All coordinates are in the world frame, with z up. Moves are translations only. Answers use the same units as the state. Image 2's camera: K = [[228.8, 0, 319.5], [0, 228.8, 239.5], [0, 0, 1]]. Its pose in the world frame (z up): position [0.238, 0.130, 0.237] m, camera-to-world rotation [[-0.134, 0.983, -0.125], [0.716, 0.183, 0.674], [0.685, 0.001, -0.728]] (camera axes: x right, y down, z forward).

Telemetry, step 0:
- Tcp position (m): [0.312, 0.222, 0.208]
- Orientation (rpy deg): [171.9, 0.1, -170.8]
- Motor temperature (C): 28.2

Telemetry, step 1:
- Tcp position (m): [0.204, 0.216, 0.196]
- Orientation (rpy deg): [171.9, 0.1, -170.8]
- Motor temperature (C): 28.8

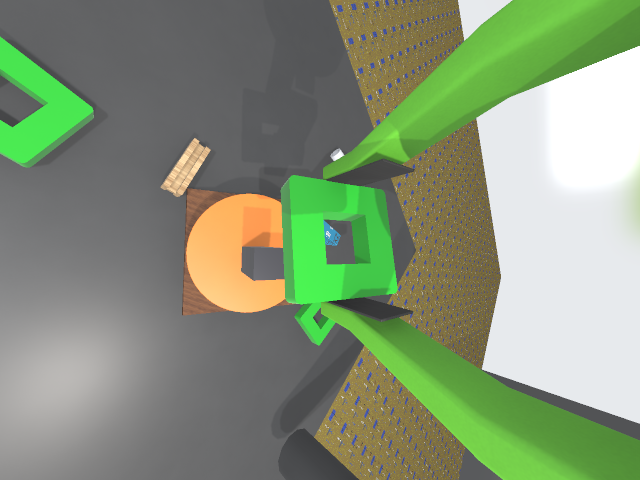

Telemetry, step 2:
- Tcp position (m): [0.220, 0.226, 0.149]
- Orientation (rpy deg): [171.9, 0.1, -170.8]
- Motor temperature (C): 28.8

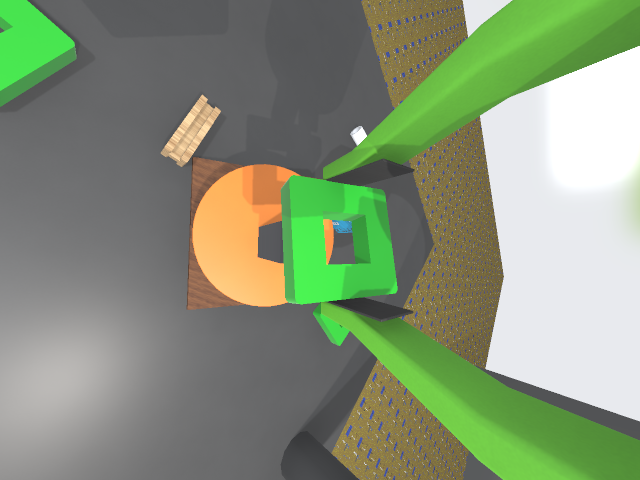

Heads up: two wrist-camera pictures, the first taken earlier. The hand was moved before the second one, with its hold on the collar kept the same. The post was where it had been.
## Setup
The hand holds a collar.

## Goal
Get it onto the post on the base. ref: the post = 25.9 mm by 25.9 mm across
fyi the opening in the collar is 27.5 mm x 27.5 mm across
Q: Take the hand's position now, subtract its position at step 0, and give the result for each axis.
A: [-0.092, 0.004, -0.059]
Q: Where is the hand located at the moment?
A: [0.220, 0.226, 0.149]
